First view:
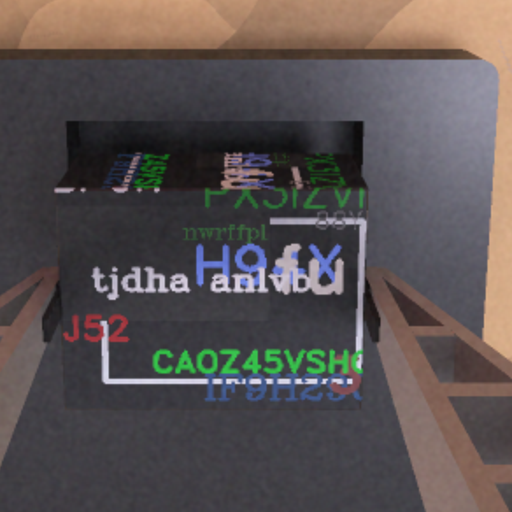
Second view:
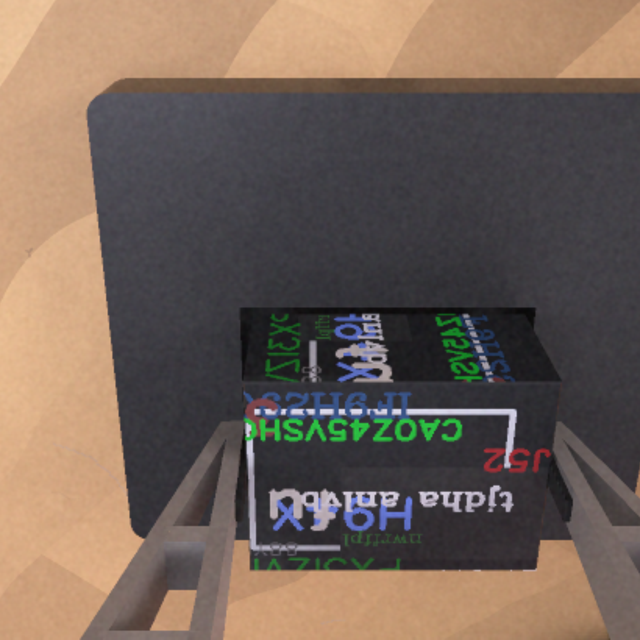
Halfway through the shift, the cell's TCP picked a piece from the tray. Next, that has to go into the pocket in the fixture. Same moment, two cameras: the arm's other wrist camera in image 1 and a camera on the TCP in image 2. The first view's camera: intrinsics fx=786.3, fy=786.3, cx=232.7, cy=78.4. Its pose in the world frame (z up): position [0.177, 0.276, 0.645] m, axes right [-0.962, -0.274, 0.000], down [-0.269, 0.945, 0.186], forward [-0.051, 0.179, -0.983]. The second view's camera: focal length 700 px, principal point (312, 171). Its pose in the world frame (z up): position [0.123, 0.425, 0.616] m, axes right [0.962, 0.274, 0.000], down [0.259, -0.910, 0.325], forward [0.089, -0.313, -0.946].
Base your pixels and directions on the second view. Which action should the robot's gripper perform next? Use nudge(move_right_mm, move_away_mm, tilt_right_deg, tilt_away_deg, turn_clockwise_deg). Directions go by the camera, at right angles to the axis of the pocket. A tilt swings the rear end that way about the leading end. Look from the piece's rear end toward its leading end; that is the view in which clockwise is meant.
nudge(-0.5, 2.9, 0, 0, 0)
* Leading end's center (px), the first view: (215, 251)
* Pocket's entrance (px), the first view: (215, 234)
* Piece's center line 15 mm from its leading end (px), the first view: (213, 283)
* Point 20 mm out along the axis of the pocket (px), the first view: (212, 275)
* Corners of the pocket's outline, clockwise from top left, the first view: (65, 121), (363, 121), (356, 340), (74, 340)
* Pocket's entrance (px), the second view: (383, 406)
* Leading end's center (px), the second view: (385, 401)
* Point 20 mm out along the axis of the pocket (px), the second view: (394, 475)
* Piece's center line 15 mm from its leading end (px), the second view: (393, 451)
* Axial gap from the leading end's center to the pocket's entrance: 2.1 mm
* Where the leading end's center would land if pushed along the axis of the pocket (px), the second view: (384, 395)
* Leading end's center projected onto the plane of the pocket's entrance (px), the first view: (215, 247)
